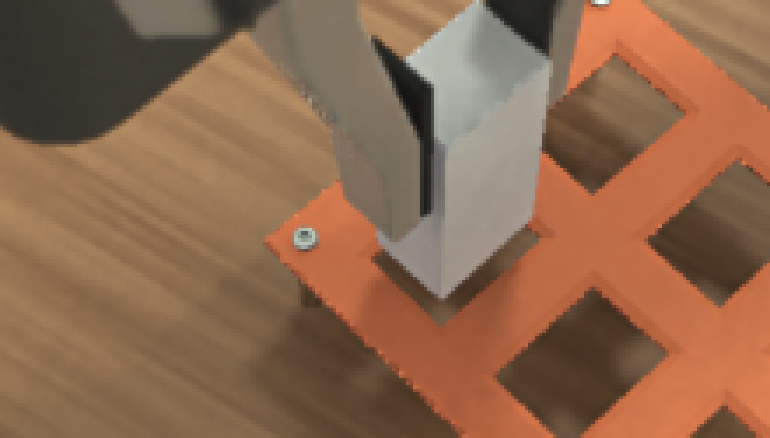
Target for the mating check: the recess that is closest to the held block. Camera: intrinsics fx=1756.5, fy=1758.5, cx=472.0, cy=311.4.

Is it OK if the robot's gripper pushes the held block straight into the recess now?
Yes. It's lined up and straight, so guide it straight in.
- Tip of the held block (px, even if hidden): (455, 232)
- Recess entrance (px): (456, 246)
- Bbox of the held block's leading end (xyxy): [382, 169, 526, 297]
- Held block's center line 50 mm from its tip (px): (461, 84)
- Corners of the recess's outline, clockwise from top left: (369, 256), (472, 170), (543, 236), (441, 325)
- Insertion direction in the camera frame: [-0.03, 0.42, 0.91]
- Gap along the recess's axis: 6.5 mm
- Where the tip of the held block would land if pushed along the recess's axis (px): (454, 248)
